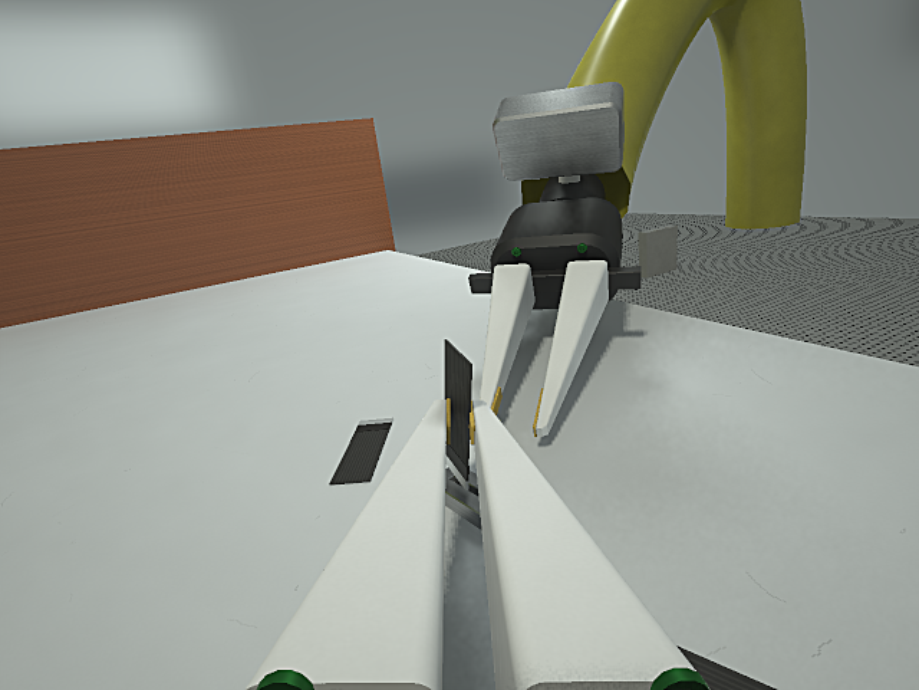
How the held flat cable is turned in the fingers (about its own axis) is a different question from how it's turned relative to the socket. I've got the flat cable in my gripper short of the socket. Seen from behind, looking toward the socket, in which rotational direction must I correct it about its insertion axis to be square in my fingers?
Clockwise

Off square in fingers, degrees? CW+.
-28°

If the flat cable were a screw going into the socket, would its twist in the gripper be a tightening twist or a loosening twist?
It would be a loosening twist of 28 degrees.

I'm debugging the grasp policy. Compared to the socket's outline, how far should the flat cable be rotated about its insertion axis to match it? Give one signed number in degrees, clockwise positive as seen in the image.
-12°

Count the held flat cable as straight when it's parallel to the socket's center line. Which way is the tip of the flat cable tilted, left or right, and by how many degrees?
Left, 7 degrees

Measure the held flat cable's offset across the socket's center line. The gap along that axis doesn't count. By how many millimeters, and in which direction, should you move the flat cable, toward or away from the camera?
3 mm toward the camera

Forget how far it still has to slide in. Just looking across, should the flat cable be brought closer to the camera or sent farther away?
closer

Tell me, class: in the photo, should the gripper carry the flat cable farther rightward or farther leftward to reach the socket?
It should carry it farther rightward.

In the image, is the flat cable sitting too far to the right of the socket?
No

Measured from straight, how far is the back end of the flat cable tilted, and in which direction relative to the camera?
11°, toward the camera
